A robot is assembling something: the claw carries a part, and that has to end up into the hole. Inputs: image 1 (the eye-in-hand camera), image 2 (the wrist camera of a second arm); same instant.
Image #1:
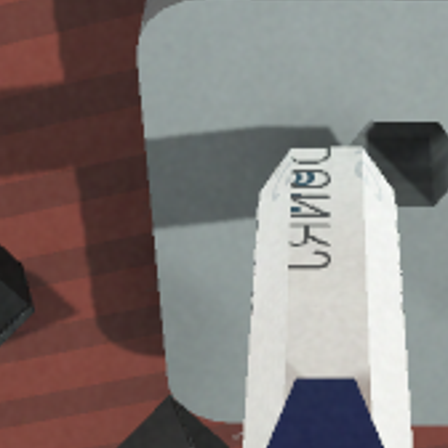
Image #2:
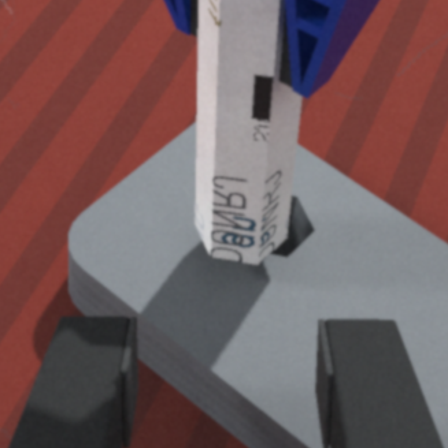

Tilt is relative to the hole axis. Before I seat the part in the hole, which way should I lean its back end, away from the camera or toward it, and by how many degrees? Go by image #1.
Away from the camera, by 6 degrees.
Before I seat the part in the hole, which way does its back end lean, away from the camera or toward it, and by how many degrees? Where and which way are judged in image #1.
Toward the camera, by 6 degrees.
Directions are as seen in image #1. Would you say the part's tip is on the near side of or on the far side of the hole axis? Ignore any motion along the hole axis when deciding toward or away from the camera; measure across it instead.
near side
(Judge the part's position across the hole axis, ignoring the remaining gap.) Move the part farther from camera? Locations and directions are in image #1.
Yes
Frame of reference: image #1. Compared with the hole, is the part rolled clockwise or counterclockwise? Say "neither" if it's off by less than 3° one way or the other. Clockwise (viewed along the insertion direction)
neither
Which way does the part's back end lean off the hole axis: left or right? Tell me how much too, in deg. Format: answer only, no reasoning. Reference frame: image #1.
1° right
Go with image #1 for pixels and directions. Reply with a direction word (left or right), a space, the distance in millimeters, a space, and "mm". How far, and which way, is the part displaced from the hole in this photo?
left 8.4 mm
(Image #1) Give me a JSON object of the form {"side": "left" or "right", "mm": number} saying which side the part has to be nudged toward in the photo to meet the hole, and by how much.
{"side": "right", "mm": 8.4}
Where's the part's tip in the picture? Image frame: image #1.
[327, 193]
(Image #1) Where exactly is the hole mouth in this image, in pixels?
[402, 164]
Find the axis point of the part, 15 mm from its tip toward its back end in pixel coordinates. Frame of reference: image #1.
[327, 292]
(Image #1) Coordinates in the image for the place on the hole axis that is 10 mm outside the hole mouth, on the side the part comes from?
[404, 232]
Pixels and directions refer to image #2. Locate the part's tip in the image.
[240, 231]
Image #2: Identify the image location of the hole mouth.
[270, 221]
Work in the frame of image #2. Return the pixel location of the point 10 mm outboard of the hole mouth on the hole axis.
[278, 184]
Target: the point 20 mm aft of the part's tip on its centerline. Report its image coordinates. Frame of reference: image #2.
[246, 141]
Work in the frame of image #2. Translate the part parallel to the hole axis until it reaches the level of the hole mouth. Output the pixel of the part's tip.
[237, 249]
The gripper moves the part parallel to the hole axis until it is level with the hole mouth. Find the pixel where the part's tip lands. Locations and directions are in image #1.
[327, 161]
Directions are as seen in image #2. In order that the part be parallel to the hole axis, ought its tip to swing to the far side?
yes
